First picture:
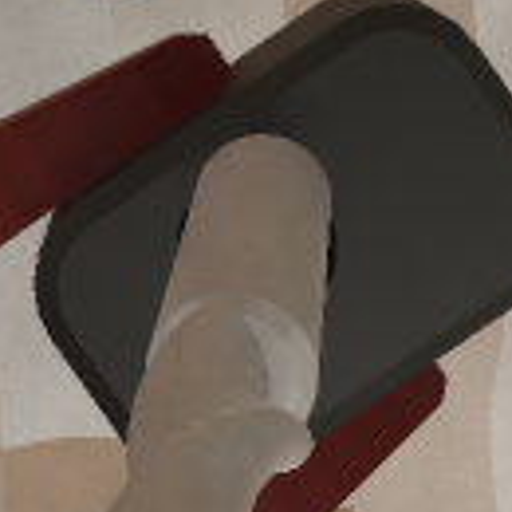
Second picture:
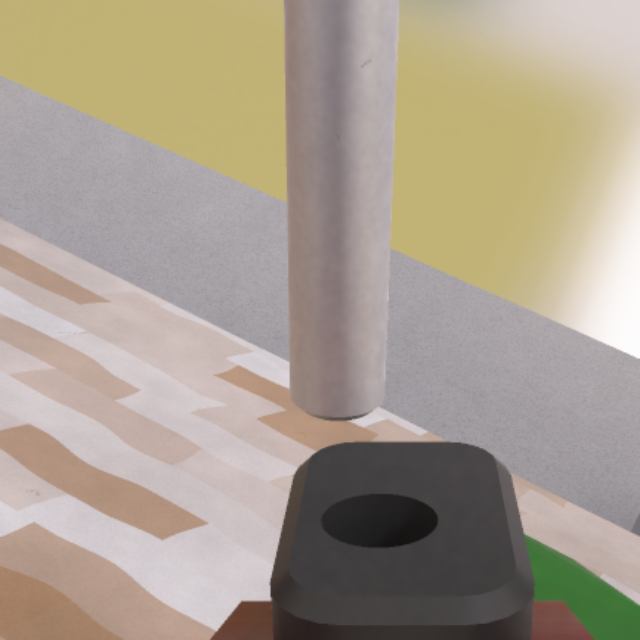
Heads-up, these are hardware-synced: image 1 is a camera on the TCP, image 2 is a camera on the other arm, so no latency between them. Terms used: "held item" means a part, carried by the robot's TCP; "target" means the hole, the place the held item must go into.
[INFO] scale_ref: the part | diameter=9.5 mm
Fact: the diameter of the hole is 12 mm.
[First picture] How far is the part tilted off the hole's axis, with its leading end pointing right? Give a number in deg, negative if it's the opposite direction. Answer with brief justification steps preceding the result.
Leading end at (263, 197)
50 mm back along its center line: (225, 408)
If it were straight, that would be at (292, 316)
The difference has a component of 66.3 px left
At about 19.13 px/mm, that's 66.3 / 19.13 = 3.5 mm
Its tail end leans asin(3.5 / 50) = 4° that way, so its leading end points right
Answer: +4
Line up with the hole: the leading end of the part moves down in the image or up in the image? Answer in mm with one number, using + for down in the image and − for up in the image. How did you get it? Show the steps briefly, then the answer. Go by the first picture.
Leading end at (263, 197), hole at (256, 248)
Gap along the axis ≈ 11.6 mm
Pushed straight in, it lands at (258, 178)
Its miss has a component of 69.5 px up in the image
Scale that way ≈ 13.39 px/mm
Offset = 69.5 / 13.39 = 5.2 mm
Answer: +5.2
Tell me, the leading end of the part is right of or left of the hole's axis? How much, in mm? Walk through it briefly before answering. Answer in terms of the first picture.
Leading end at (263, 197), hole at (256, 248)
Gap along the axis ≈ 11.6 mm
Pushed straight in, it lands at (258, 178)
Its miss has a component of 1.7 px right
Scale that way ≈ 13.5 px/mm
Offset = 1.7 / 13.5 = 0.1 mm
Answer: Right, 0.1 mm
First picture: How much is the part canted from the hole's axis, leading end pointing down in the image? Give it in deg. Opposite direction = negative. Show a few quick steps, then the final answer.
Leading end at (263, 197)
50 mm back along its center line: (225, 408)
If it were straight, that would be at (292, 316)
The difference has a component of 93.6 px down in the image
At about 18.9 px/mm, that's 93.6 / 18.9 = 5.0 mm
Its tail end leans asin(5.0 / 50) = 6° that way, so its leading end points up in the image
Answer: -6
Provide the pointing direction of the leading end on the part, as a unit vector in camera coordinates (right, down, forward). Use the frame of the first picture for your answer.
[0.09, -0.18, 0.98]
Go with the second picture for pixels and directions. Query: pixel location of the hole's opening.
(379, 519)
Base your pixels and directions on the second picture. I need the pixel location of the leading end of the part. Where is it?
(337, 403)
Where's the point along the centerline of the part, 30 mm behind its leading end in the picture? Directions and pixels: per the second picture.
(340, 92)
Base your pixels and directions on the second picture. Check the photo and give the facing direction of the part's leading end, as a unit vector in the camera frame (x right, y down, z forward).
[-0.04, 0.85, 0.52]
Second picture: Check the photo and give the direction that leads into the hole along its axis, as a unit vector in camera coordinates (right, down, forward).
[0.00, 0.91, 0.42]
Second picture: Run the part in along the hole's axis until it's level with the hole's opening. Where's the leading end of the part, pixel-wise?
(340, 505)
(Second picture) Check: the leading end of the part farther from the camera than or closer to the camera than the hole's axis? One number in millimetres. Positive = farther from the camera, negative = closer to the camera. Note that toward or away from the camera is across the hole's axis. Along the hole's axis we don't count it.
+3.3
